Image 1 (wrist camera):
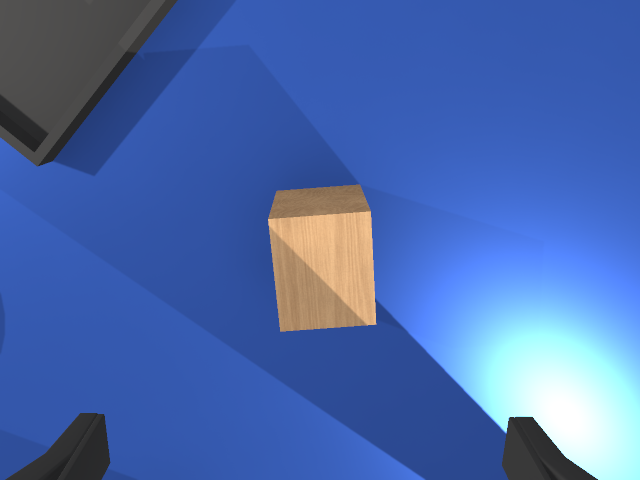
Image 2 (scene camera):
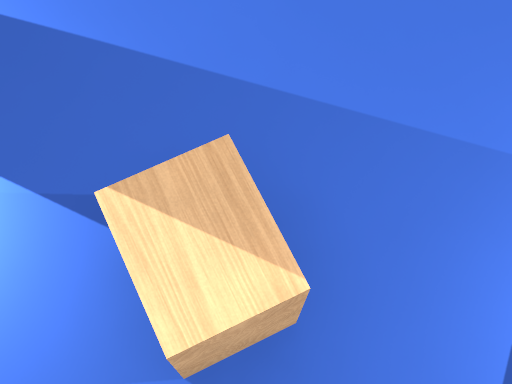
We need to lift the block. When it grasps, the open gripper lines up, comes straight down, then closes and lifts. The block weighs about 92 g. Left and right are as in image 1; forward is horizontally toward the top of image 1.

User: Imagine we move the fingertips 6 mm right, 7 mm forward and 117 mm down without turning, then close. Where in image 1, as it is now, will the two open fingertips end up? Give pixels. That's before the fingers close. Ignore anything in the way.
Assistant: (207, 265) and (436, 268)

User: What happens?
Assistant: It's held firmly, and lifts cleanly.

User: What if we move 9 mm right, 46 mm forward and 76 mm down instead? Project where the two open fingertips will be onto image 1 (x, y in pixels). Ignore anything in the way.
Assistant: (188, 207) and (472, 212)

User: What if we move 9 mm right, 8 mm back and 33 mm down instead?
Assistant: (172, 394) and (494, 396)
